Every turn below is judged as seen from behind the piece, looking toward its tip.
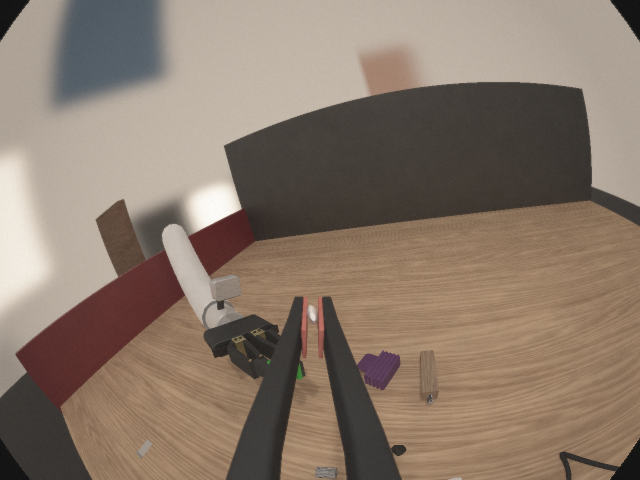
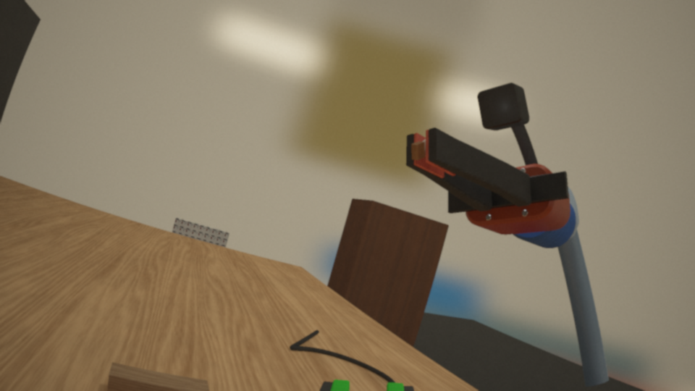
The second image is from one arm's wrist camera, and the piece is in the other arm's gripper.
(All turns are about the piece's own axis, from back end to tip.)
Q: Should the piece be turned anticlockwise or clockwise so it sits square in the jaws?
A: clockwise
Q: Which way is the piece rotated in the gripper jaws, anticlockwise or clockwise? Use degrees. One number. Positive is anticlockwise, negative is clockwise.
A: 18
